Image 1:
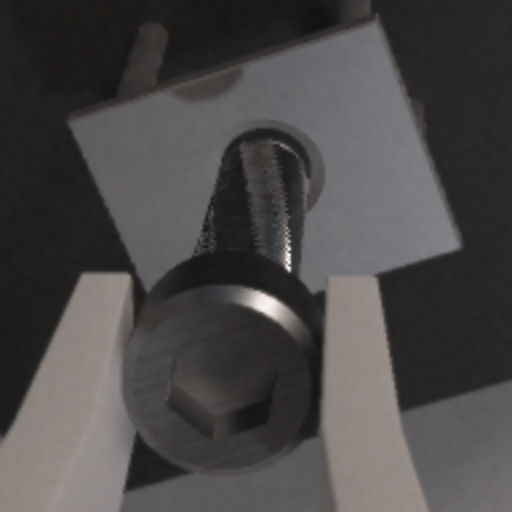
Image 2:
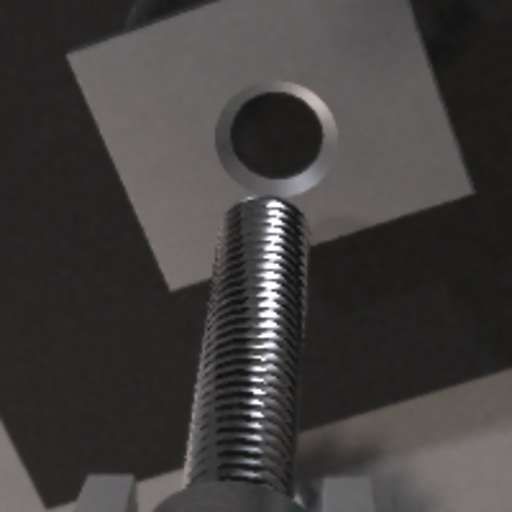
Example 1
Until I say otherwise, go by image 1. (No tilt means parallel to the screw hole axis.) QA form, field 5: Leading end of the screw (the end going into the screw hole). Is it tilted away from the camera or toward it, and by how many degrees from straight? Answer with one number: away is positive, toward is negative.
11°
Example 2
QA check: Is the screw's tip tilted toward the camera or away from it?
The tip is tilted 11° away from the camera.
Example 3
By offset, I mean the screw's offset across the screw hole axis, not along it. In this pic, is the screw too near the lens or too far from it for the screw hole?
Too near
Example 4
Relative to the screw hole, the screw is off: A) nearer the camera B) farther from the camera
A
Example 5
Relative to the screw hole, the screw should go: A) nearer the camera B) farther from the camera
B
